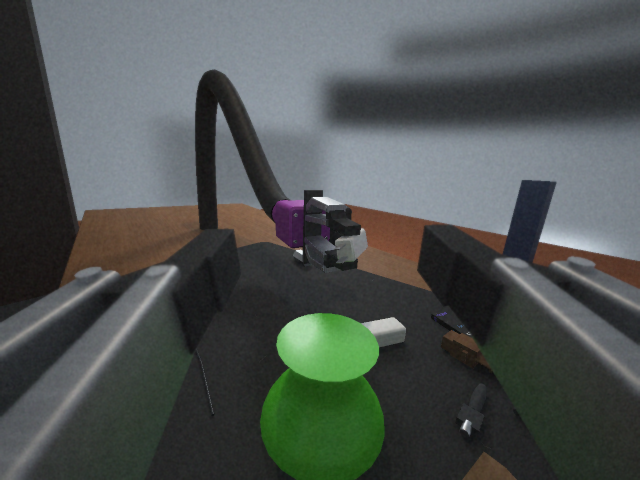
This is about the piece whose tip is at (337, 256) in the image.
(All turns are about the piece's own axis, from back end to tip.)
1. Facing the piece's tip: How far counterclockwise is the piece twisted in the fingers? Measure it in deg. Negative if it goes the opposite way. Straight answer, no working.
15.0
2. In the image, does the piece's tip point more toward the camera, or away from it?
toward
